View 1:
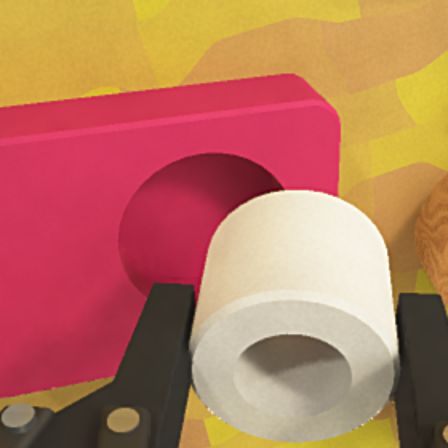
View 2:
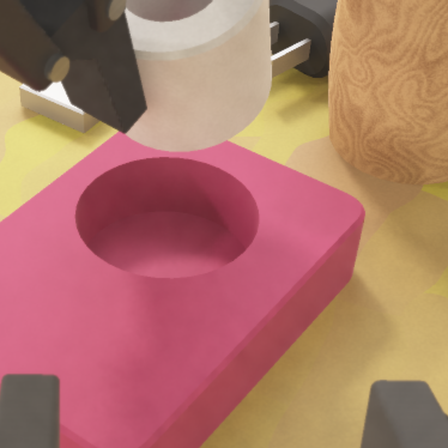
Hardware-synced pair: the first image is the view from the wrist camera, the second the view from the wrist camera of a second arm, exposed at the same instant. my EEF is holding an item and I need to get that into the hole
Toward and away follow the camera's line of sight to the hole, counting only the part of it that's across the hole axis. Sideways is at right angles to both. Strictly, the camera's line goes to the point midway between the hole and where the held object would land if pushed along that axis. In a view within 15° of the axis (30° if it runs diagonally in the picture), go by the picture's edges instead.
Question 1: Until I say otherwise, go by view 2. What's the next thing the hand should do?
Swing the item's back end 8° to the right and 19° further from the camera, pivoting on its leading end. Shift the item 3 mm to the left and 14 mm nearer to the camera. Then guide it straight in.
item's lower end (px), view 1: (297,270)
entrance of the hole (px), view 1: (209,239)
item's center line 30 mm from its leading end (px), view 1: (292,373)
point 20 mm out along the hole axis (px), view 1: (229,284)
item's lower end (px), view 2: (186,81)
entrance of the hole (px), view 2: (166,213)
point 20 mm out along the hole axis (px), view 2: (168,143)
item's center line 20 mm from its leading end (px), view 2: (176,19)
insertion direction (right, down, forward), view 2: [0.03, 0.70, 0.71]
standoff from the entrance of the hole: 27 mm
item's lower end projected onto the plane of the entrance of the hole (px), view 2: (182,176)
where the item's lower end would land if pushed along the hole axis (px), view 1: (261,211)

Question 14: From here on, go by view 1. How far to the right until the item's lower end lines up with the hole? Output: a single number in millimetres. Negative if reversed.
-14

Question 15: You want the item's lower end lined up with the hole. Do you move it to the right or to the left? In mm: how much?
left, 14 mm
